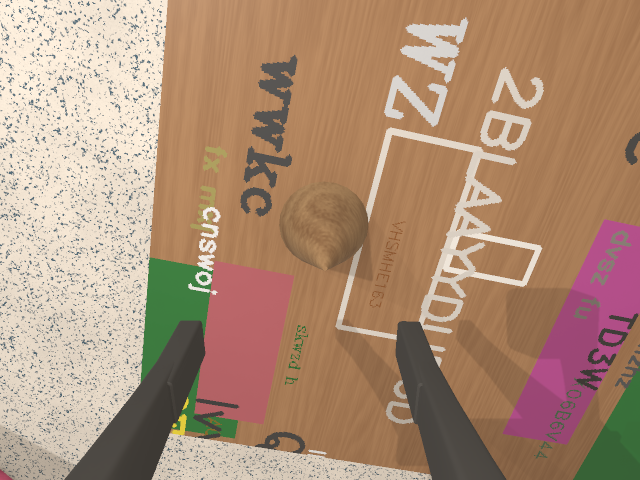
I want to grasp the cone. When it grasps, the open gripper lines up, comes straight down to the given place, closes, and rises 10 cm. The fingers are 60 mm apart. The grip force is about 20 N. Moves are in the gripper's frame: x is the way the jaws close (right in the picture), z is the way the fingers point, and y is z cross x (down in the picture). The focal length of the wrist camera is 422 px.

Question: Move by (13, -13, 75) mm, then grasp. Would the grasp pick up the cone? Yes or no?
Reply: No

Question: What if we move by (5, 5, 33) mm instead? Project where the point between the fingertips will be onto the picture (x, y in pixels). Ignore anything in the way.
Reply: (317, 299)

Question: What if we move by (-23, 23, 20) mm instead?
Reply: (242, 360)

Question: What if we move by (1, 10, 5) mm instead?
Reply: (305, 355)

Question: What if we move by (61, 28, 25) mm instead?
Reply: (459, 361)

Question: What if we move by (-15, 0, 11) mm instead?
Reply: (258, 318)

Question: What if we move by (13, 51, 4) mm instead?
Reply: (337, 450)

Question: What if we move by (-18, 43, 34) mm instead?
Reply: (263, 379)
